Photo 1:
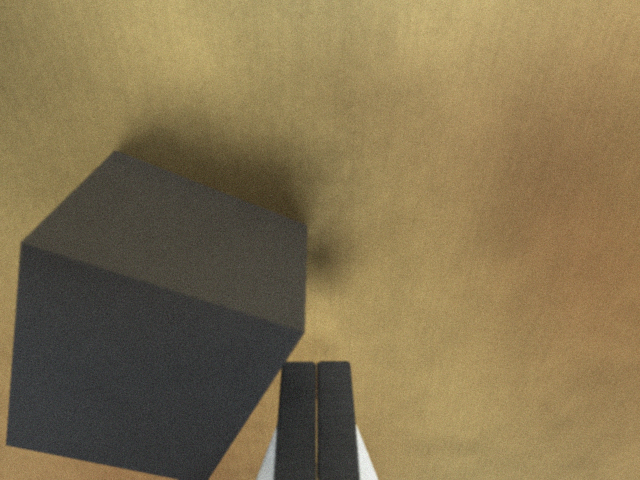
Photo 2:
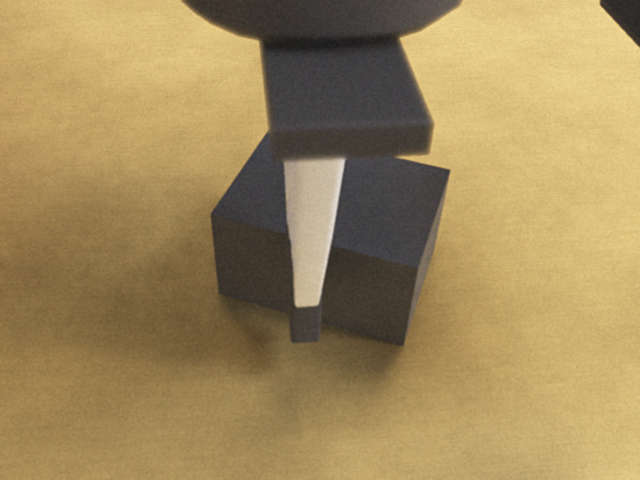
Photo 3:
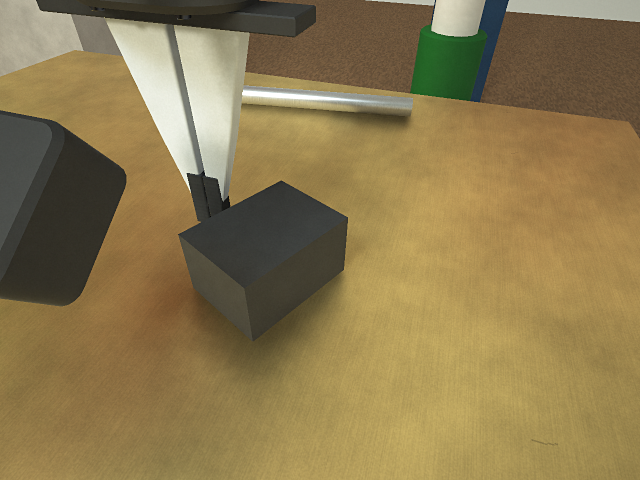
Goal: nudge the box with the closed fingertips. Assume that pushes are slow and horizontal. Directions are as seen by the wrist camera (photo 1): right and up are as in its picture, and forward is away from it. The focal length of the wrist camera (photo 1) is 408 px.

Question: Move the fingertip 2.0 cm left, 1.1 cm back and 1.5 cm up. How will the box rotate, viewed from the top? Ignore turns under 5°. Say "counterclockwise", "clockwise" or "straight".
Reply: counterclockwise

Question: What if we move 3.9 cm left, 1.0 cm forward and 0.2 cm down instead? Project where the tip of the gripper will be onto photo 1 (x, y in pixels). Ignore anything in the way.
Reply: (181, 368)

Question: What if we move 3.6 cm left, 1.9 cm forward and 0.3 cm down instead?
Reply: (198, 361)
